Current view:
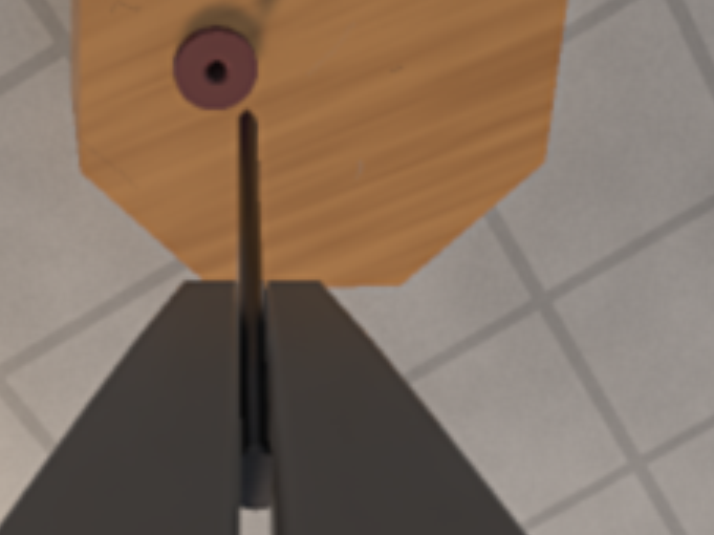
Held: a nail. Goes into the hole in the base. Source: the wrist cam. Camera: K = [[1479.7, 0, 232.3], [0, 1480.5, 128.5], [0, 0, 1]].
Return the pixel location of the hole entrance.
(216, 71)
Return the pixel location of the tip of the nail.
(246, 110)
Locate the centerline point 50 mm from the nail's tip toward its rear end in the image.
(251, 298)
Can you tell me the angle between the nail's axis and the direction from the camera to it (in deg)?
22°
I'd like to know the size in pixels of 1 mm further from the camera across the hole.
7.0
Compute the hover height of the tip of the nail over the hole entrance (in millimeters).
4 mm
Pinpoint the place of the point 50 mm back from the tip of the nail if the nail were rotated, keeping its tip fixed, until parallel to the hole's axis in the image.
(322, 302)
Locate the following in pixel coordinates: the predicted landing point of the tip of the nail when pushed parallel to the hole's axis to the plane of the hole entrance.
(241, 97)
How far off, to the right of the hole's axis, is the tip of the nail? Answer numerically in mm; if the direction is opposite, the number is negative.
2
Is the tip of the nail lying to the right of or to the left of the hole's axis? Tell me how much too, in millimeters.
right, 2 mm
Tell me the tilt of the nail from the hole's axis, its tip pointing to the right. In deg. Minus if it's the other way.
8
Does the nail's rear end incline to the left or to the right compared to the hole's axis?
left
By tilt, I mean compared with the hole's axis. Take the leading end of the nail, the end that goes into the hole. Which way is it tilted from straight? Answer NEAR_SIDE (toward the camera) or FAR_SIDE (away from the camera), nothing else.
FAR_SIDE
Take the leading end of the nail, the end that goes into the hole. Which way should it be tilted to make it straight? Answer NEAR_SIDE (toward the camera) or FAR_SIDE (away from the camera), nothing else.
NEAR_SIDE
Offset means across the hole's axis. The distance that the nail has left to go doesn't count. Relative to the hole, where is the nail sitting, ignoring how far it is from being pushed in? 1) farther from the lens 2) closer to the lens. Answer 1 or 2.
1
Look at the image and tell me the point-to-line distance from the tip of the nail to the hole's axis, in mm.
5 mm
